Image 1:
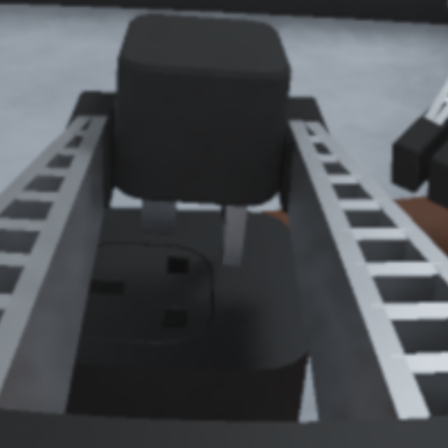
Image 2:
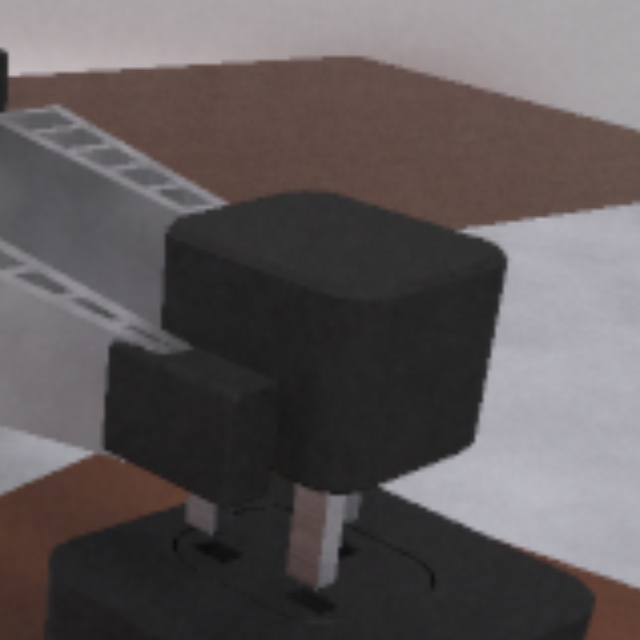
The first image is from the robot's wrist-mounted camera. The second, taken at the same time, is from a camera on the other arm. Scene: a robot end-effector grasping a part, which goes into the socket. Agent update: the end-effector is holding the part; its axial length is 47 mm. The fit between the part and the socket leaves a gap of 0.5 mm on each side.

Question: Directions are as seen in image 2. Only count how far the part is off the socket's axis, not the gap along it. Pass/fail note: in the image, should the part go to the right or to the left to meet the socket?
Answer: To the right
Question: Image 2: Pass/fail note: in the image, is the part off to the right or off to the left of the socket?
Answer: Off to the left
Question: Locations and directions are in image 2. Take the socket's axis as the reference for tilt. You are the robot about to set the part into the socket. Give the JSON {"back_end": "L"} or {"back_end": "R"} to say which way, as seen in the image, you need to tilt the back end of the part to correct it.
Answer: {"back_end": "R"}
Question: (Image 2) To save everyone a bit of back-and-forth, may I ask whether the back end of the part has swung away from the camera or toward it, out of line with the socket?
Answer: Toward
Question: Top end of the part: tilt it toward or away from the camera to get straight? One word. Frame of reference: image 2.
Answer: away
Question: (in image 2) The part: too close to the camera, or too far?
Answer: Too close
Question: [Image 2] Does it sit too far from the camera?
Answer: No.
